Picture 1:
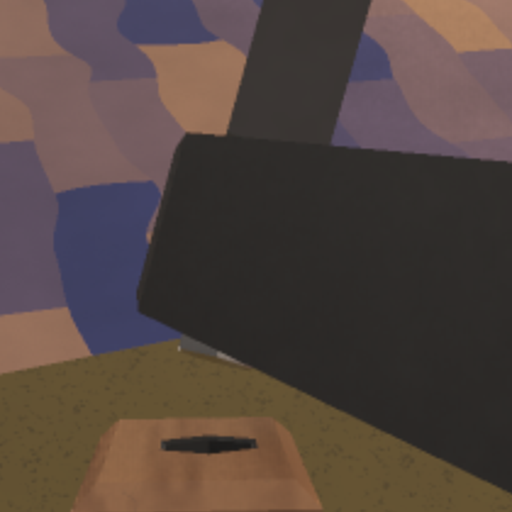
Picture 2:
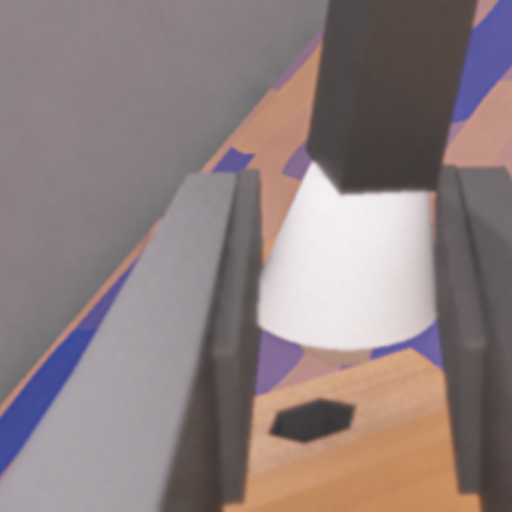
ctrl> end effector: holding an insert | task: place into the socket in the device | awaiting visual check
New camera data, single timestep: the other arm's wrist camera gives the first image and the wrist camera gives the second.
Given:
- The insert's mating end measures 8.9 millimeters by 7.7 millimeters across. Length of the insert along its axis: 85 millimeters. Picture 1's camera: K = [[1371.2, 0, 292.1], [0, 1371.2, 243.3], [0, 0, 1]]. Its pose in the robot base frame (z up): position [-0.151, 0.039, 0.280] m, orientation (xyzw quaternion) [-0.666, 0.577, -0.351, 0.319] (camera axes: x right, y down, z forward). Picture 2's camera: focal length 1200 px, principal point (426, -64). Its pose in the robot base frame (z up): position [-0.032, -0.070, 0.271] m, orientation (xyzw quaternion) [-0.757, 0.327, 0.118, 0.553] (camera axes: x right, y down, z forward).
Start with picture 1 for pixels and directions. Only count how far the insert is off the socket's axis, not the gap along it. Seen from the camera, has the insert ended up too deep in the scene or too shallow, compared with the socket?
Too deep
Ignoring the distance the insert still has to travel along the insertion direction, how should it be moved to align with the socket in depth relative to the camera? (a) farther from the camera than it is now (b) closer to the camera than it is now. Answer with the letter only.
b
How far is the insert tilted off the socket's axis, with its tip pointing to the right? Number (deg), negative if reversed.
-16
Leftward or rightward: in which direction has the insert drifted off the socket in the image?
Rightward
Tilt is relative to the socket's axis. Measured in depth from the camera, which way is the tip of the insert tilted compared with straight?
Toward the camera
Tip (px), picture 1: (215, 360)
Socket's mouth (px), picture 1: (208, 444)
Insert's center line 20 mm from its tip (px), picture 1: (268, 172)
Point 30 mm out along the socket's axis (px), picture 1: (206, 136)
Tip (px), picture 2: (337, 344)
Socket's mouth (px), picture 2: (312, 419)
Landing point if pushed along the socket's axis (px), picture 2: (345, 412)
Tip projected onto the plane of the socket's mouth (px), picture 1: (215, 437)
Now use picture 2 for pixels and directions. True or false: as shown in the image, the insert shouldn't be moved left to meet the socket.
False
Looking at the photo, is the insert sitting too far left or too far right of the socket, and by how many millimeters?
Too far right, 3.7 mm
